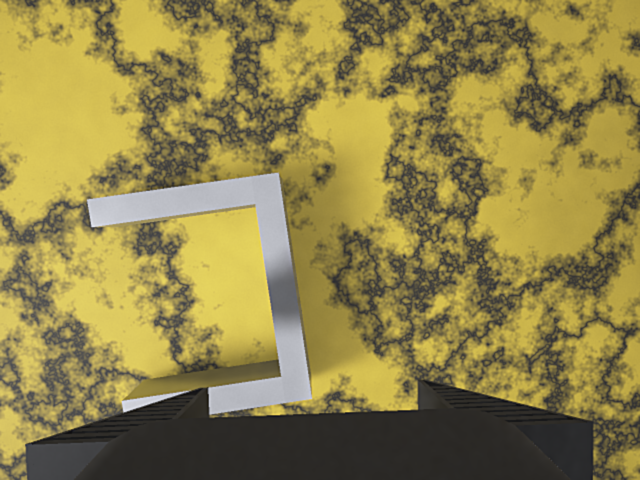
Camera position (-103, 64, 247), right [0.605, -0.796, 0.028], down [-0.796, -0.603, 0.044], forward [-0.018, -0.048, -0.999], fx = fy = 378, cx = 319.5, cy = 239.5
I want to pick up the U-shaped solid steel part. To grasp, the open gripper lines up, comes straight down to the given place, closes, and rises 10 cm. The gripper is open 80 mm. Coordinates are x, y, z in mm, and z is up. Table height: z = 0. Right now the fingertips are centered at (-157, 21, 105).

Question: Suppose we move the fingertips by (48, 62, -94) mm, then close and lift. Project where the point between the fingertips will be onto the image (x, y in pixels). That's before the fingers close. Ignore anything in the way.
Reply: (280, 211)

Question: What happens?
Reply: A finger hits the U-shaped solid steel part on the way in.

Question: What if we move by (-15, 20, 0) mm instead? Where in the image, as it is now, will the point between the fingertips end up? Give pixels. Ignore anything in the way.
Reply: (247, 403)

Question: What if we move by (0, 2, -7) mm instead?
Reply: (310, 391)

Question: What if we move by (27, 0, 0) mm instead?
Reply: (357, 345)

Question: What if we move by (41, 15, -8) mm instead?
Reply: (345, 290)
